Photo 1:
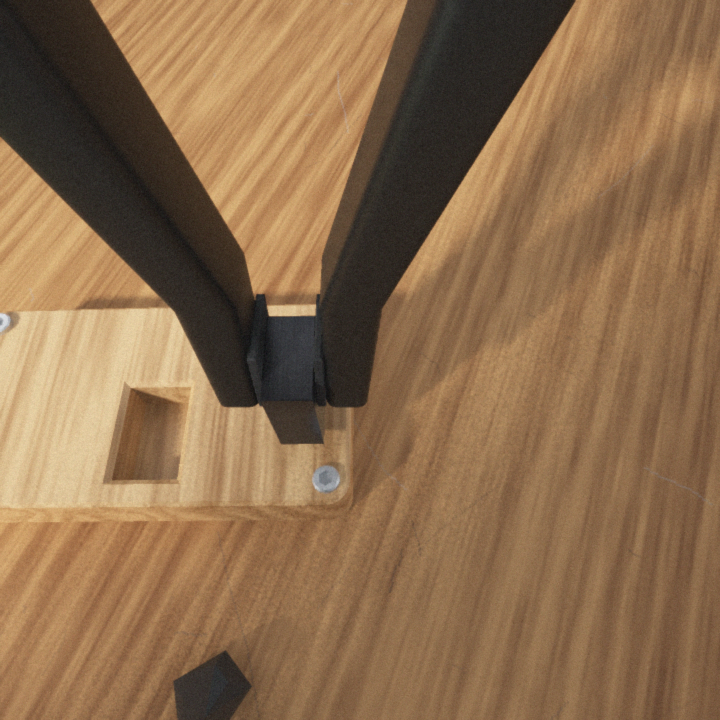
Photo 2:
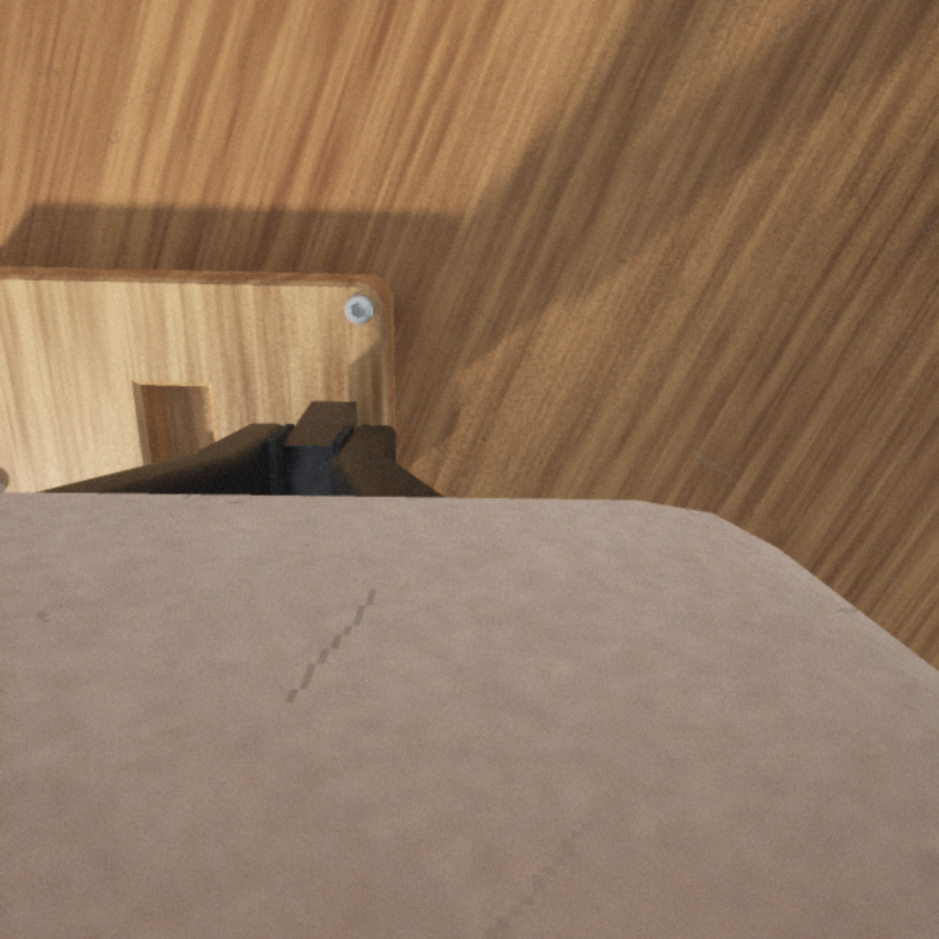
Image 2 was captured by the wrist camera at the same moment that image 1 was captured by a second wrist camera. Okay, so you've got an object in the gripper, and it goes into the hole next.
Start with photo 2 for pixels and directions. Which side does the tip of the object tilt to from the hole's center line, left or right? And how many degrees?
1° left
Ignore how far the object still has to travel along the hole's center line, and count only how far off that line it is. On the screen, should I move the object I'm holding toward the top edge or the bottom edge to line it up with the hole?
bottom
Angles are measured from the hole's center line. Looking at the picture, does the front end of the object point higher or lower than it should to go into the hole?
higher
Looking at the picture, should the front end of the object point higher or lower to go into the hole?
lower
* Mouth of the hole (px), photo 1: (151, 429)
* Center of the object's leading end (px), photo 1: (304, 407)
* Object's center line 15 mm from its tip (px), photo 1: (296, 381)
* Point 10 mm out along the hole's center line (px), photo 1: (135, 414)
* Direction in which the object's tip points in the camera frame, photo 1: [0.03, 0.44, 0.90]
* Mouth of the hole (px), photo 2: (178, 437)
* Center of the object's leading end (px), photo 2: (336, 439)
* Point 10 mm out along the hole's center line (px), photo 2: (160, 451)
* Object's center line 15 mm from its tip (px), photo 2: (323, 465)
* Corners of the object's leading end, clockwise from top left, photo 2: (312, 400), (356, 401), (359, 477), (316, 476)
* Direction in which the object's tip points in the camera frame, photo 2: [0.01, -0.37, 0.93]
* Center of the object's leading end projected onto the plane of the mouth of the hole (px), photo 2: (341, 430)
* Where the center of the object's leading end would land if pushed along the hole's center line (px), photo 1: (307, 417)
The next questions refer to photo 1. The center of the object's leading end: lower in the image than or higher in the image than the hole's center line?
Higher
